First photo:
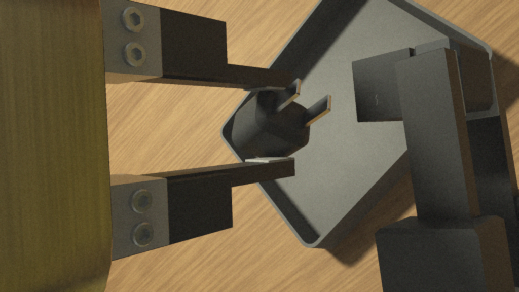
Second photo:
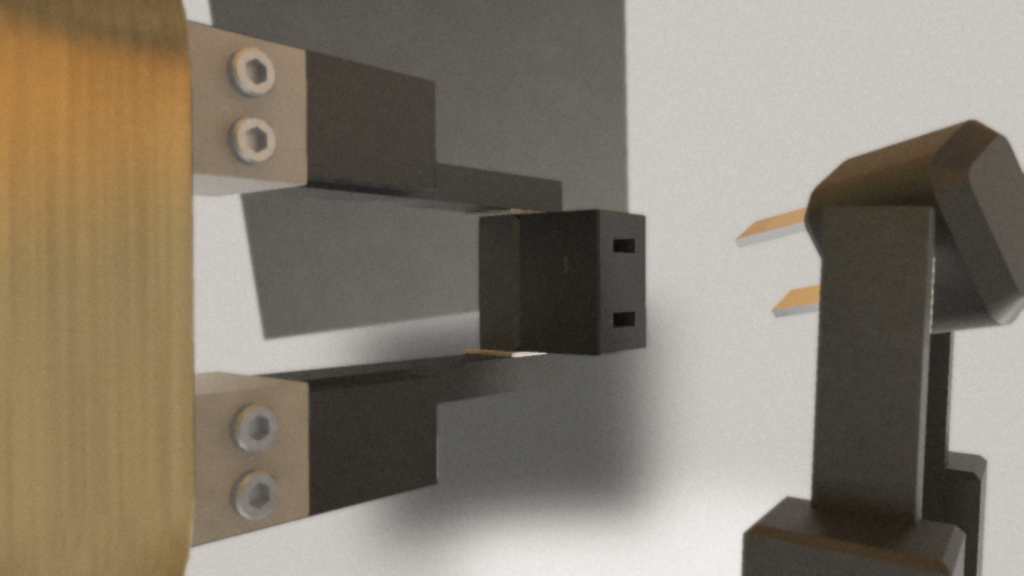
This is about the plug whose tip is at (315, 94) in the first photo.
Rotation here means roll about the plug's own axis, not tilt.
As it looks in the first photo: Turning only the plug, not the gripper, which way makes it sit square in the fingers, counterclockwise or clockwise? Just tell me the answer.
Counterclockwise

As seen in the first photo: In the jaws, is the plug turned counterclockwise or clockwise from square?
Clockwise

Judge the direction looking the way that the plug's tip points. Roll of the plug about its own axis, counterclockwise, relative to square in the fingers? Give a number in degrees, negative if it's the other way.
26

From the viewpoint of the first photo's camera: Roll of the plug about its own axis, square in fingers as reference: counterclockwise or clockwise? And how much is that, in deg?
Clockwise, 26 degrees
